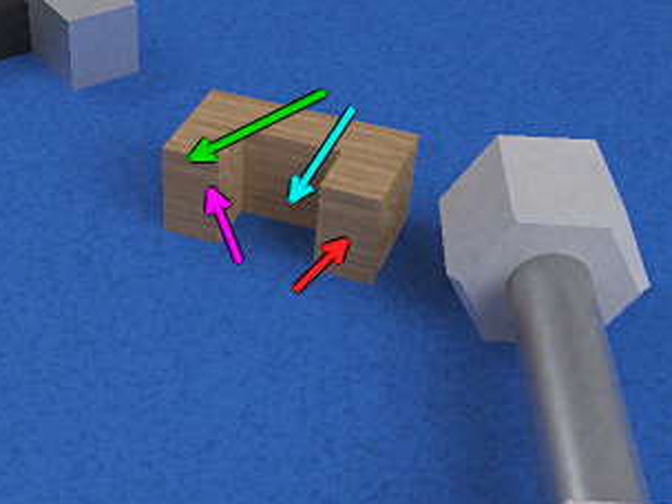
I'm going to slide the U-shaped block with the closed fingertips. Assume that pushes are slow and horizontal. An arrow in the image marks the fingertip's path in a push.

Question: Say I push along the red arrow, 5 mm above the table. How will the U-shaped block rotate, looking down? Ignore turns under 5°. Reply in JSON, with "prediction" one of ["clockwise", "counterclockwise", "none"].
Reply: {"prediction": "counterclockwise"}
